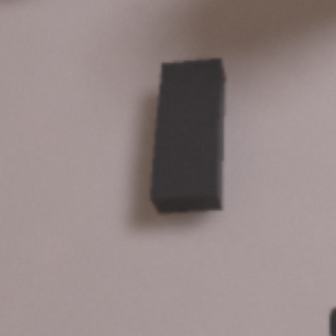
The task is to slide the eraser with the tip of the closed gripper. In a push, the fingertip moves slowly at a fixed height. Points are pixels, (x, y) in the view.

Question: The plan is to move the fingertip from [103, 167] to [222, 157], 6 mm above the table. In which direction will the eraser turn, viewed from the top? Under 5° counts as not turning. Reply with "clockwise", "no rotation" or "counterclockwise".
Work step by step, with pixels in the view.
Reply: In the view, it goes mostly right.
The center of mass is at [190, 132].
The push's line passes below the center of mass.
Pushing right, below the center of mass, turns it counterclockwise.
Answer: counterclockwise
